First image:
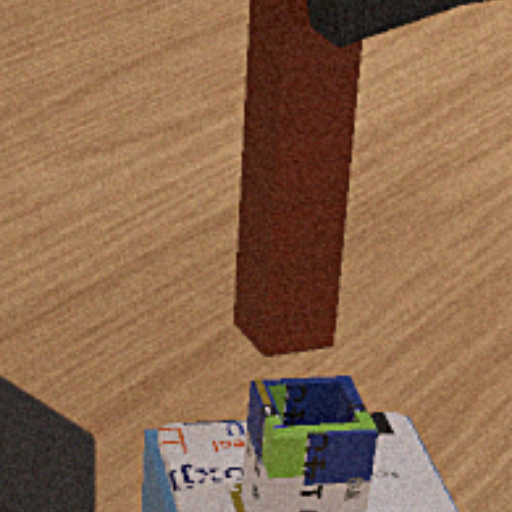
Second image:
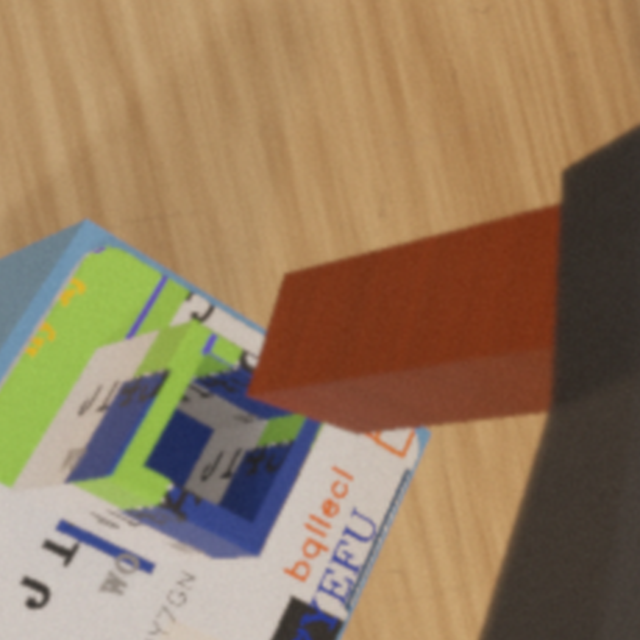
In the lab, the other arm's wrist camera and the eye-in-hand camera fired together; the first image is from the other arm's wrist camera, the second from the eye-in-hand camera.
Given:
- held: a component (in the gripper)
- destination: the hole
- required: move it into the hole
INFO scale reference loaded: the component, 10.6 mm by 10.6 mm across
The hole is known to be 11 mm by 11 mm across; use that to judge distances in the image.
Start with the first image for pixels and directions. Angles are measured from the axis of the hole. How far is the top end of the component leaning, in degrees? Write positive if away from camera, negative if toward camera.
+3°
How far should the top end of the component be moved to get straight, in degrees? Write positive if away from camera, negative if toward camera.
-3°
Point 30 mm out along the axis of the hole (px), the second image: [423, 403]
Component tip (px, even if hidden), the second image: [317, 355]
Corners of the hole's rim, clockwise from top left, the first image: [268, 385], [340, 382], [359, 422], [284, 426]
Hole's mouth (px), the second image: [229, 437]
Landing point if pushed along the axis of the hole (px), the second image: [248, 372]
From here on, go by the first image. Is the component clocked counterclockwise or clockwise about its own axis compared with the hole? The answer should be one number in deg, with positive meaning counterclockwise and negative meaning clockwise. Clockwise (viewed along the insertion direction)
11
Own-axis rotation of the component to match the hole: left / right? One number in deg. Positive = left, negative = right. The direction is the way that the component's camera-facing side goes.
11
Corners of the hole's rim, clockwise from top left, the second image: [206, 352], [308, 412], [252, 523], [142, 466]
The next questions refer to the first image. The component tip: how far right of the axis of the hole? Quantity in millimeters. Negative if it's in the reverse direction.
-5.3
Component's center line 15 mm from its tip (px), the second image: [427, 335]
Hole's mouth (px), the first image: [313, 403]
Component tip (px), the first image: [282, 337]
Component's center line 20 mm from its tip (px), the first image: [292, 200]
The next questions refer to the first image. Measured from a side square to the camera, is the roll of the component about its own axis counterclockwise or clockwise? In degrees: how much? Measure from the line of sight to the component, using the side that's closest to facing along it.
26 degrees counterclockwise
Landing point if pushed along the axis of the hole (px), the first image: [275, 410]
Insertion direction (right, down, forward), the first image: [-0.07, 0.80, 0.60]
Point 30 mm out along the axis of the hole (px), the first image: [335, 212]
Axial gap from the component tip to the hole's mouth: 12.0 mm
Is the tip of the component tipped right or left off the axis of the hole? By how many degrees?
1 degree right
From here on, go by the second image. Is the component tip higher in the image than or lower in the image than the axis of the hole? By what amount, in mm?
5.4 mm higher
